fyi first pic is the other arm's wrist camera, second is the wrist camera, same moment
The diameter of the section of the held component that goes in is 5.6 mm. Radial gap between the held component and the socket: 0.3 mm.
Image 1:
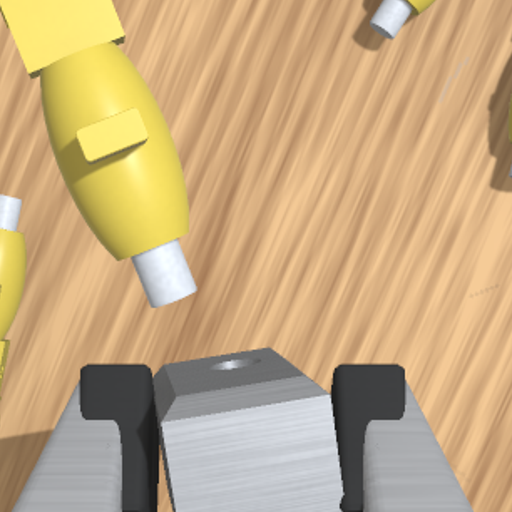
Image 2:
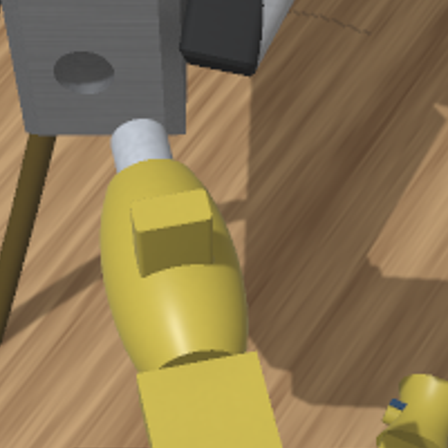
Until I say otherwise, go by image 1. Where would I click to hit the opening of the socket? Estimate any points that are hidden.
(234,364)

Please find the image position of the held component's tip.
(174,299)

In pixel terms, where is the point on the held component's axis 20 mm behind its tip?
(105,127)

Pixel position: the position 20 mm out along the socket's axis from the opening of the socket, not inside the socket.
(208,187)

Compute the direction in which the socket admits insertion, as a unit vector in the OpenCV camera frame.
[0.15, 0.97, 0.22]

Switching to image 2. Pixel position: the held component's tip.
(138,137)

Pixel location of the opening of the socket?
(84,73)

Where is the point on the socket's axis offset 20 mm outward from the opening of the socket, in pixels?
(74,237)

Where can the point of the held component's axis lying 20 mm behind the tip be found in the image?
(179,306)

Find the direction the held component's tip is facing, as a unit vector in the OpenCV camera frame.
[-0.22, -0.89, 0.41]

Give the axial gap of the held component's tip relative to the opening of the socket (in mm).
8.4

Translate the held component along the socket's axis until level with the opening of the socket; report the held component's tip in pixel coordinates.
(140,70)

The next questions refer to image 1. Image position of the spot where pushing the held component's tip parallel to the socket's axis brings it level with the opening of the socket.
(186,372)

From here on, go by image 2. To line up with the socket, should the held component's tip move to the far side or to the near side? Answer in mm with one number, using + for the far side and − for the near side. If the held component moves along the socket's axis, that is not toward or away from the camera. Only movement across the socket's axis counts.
1.0

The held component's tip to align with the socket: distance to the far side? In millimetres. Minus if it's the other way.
1.0

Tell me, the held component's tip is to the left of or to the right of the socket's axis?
Right

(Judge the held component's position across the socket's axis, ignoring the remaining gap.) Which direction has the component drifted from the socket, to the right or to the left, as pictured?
It has drifted to the right.

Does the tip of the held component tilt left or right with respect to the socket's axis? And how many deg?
13° left

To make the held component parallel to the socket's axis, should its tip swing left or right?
Right
